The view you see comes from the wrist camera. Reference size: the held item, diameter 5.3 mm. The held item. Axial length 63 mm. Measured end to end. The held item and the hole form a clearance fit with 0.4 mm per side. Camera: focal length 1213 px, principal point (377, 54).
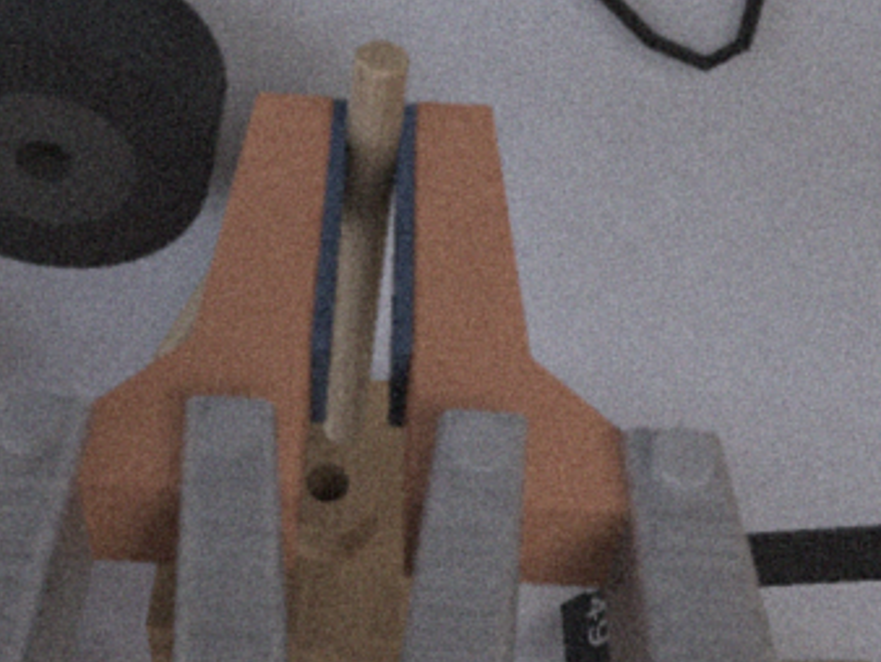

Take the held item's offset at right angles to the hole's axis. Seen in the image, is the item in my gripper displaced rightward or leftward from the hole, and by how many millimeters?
Rightward, 1.8 mm
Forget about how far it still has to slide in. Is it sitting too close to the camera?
Yes
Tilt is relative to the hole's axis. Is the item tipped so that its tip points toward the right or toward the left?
Its tip points toward the left.
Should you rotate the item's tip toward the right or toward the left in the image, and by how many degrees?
Toward the right, 2°
